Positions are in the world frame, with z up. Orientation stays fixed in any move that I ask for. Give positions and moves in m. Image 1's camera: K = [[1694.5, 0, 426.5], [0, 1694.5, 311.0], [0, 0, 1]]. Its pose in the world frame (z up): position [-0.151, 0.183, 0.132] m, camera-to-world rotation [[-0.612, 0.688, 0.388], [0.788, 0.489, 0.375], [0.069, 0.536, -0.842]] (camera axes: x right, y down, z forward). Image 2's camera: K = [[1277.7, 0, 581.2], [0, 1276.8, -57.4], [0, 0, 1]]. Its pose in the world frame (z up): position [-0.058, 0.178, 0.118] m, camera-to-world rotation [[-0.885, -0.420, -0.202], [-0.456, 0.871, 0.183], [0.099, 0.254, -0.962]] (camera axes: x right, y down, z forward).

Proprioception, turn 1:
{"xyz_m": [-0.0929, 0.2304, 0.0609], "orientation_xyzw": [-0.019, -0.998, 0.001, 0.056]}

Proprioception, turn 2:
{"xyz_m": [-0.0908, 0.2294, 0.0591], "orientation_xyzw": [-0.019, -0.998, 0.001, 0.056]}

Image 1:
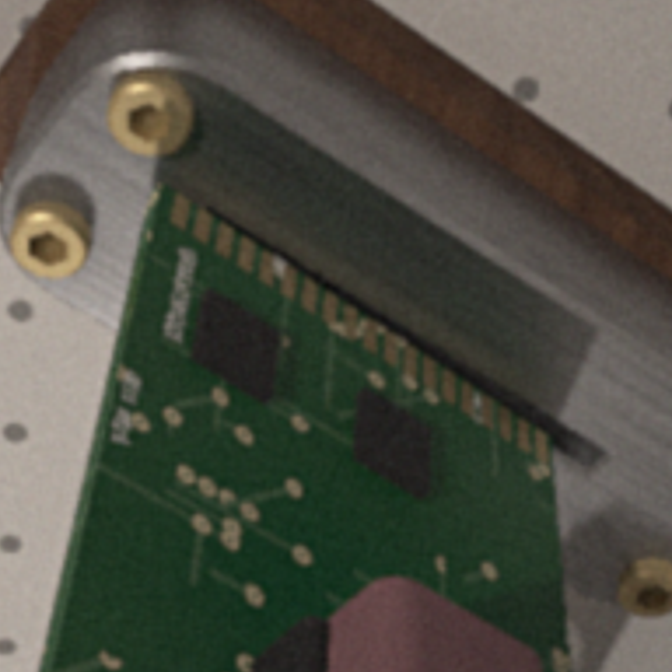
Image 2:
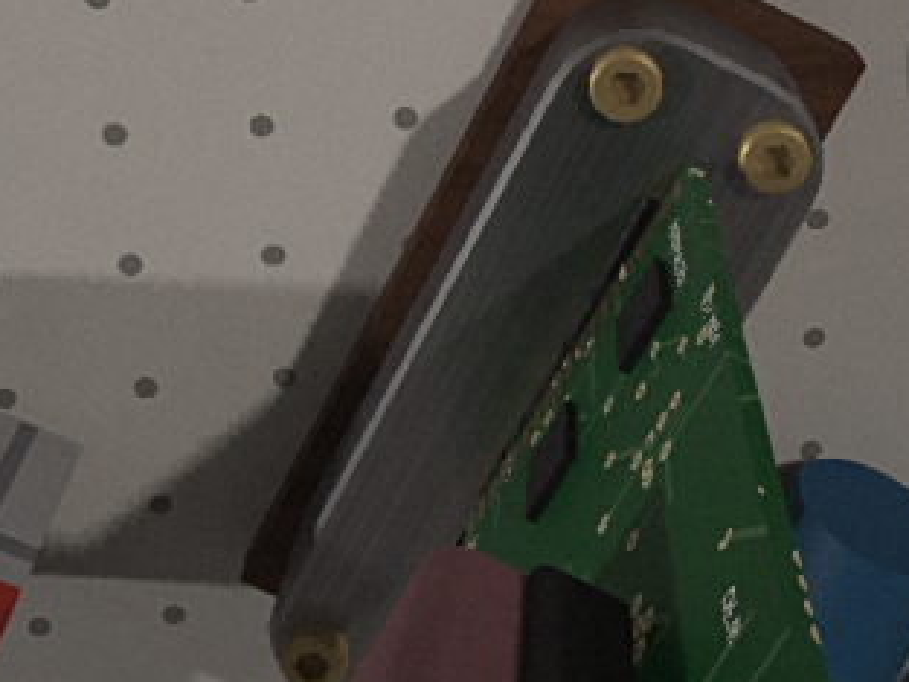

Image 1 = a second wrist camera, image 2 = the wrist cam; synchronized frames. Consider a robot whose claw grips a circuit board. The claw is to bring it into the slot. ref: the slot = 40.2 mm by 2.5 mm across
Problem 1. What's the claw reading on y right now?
0.2294 m
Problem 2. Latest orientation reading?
[-0.019, -0.998, 0.001, 0.056]
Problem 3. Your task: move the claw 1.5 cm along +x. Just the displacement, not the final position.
[0.0150, 0.0000, 0.0000]
